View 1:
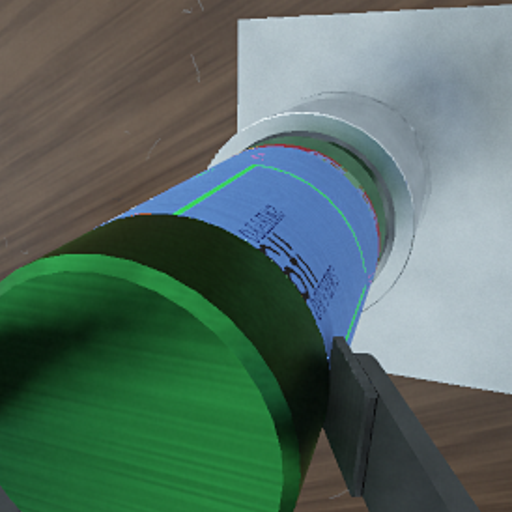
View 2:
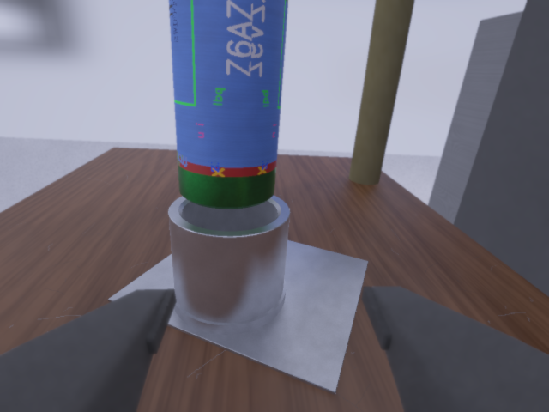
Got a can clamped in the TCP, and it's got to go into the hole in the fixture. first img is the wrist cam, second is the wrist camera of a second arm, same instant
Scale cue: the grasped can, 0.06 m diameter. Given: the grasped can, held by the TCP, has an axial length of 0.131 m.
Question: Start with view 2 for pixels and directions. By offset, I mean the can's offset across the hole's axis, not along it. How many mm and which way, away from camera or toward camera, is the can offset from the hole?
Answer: 1.9 mm away from the camera.

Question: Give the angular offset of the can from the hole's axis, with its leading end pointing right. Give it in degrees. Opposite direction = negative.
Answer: 0

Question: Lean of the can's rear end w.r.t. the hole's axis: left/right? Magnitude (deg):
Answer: 0°

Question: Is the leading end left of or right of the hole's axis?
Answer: Left

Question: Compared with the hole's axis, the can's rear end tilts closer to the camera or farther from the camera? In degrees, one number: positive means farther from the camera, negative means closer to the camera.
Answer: 1

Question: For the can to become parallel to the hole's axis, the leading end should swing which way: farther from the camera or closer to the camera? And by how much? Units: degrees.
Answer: Farther, 1°

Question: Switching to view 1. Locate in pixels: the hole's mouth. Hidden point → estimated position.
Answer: (297, 225)

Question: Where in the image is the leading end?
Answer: (292, 225)

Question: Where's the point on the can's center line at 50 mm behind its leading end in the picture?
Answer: (251, 273)

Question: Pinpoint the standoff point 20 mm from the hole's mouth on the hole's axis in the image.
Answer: (283, 241)

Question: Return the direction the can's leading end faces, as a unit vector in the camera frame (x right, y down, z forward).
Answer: [0.40, -0.34, 0.85]

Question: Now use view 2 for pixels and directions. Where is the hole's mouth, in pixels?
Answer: (230, 207)

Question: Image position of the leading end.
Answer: (227, 191)

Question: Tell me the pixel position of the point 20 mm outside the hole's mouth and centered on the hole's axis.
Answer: (231, 178)

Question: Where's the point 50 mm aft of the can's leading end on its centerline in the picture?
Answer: (228, 111)

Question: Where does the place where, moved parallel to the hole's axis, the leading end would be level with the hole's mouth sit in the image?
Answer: (227, 206)

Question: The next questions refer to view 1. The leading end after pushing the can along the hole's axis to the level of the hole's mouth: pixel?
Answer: (299, 218)

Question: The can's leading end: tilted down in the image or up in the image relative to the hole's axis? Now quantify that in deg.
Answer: 0°
